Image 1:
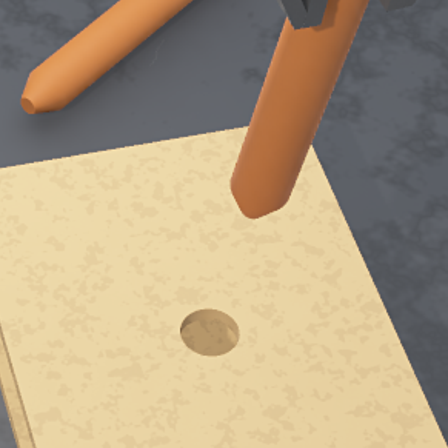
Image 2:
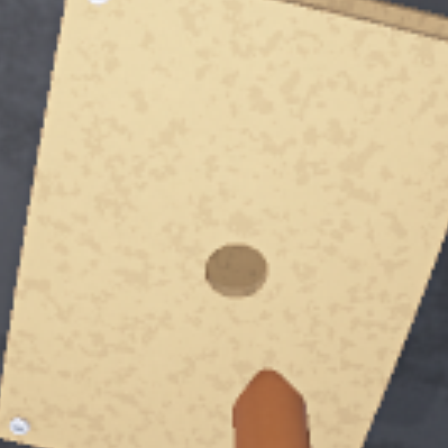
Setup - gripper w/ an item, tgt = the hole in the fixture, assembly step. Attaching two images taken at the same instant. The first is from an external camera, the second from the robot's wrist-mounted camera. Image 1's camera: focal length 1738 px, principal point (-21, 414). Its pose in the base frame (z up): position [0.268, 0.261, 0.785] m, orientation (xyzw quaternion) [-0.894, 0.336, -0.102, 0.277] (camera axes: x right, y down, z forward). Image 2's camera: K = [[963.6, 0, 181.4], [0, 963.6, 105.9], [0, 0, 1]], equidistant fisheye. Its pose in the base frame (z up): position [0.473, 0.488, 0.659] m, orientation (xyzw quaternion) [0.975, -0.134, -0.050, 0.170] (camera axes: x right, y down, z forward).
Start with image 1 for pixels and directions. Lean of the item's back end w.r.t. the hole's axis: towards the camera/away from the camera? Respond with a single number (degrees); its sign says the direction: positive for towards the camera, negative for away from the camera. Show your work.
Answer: If it were straight, the item would be seen about 42° from end-on
It's seen about 38° from end-on
Its back end leans 42 - 38 = 4° towards the camera, so its tip points away from the camera
Answer: +4
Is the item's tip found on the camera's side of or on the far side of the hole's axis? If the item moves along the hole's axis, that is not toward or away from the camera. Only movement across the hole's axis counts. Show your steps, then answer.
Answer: Image 1: tip at (252, 208), hole at (209, 332)
Image 2: tip at (267, 379), hole at (236, 271)
Let g be the gap along the axis, d the offset away from image 1's camera, and s the offset to the right in image 1
s ≈ 3.9 mm
In image 1 it looks 24.9 mm out along the axis: 0.61 g + 0.79 d - 0.01 s = 24.9
In image 2 it looks 18.1 mm out along the axis: 0.5 g - 0.67 d + 0.55 s = 18.1
Solving: g = 36.5 mm, d = 3.4 mm
Answer: Far side
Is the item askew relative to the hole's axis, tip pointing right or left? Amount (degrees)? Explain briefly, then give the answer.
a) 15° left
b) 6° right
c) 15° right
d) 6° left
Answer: Tip at (252, 208)
50 mm back along its center line: (316, 37)
If it were straight, that would be at (289, 15)
The difference has a component of 30.7 px right
At about 5.95 px/mm, that's 30.7 / 5.95 = 5.2 mm
Its back end leans asin(5.2 / 50) = 6° that way, so its tip points left
Answer: d
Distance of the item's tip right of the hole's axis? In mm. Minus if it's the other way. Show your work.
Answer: Tip at (252, 208), hole at (209, 332)
Gap along the axis ≈ 36.5 mm
Pushed straight in, it lands at (230, 323)
Its miss has a component of 18.6 px right
Scale that way ≈ 4.77 px/mm
Offset = 18.6 / 4.77 = 3.9 mm
Answer: +3.9
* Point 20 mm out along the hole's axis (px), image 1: (220, 272)
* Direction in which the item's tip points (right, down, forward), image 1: [-0.08, 0.48, 0.88]
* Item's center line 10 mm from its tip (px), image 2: (270, 422)
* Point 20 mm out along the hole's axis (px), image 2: (236, 326)
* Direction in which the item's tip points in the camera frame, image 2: [0.02, -0.46, 0.89]
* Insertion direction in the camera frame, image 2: [0.05, -0.34, 0.94]
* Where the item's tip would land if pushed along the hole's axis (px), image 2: (262, 270)
